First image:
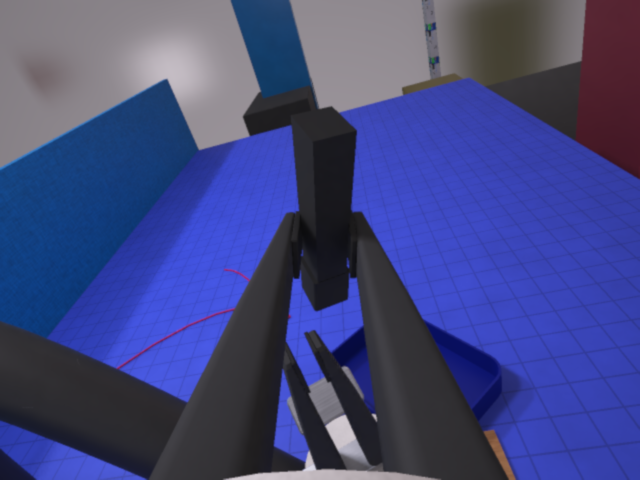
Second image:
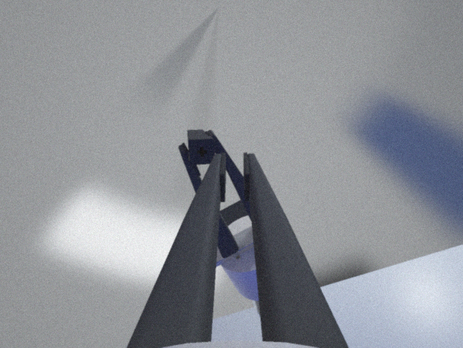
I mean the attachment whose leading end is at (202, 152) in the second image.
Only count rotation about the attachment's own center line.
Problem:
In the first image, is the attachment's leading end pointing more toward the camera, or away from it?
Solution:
away

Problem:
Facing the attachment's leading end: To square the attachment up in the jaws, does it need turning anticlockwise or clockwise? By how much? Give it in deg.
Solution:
anticlockwise, 24.3°

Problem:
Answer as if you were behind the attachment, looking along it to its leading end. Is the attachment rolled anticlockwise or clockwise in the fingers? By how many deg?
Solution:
anticlockwise, 24.3°

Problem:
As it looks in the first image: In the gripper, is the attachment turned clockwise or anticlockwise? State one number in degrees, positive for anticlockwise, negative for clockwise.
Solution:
24.3
